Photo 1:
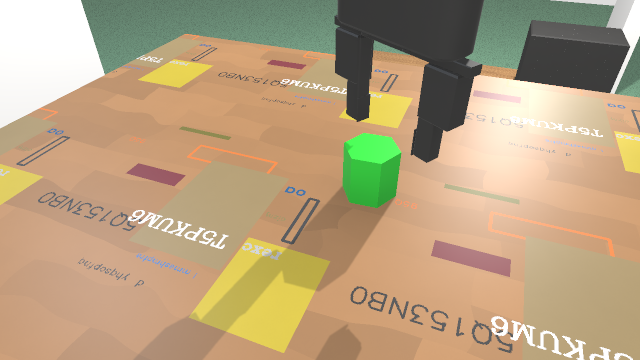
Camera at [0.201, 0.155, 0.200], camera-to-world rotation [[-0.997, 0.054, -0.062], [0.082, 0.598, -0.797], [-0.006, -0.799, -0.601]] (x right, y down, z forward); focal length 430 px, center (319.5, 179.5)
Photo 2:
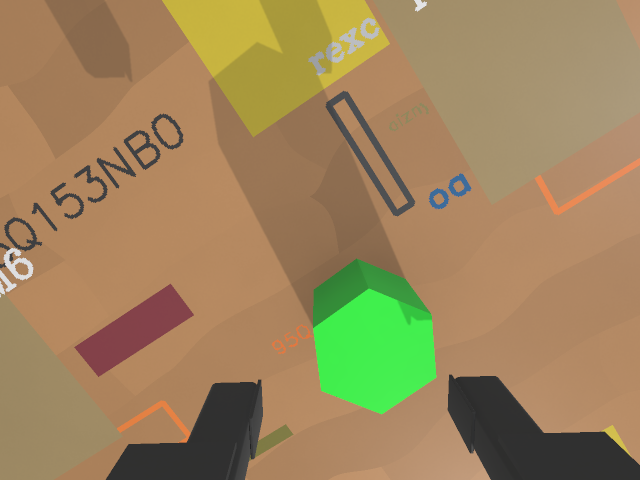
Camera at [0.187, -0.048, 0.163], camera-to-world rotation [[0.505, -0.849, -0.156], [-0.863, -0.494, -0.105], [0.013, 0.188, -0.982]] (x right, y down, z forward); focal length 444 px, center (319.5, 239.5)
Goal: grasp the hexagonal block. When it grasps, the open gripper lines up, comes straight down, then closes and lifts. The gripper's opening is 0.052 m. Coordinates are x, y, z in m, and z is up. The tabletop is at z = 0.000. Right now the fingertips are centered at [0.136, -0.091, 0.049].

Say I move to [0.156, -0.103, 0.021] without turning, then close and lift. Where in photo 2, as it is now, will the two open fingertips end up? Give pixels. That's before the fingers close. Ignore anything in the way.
[331, 321] and [485, 317]

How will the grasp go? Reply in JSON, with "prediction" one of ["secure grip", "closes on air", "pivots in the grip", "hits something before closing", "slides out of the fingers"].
{"prediction": "hits something before closing"}

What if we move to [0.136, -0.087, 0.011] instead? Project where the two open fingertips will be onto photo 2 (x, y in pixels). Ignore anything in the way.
[264, 335] and [408, 331]

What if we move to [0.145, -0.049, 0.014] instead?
[178, 263] and [329, 260]

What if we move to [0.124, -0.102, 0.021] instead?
[281, 393] and [430, 390]

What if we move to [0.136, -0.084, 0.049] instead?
[238, 384] and [425, 380]

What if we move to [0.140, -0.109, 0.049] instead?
[324, 412] and [508, 407]
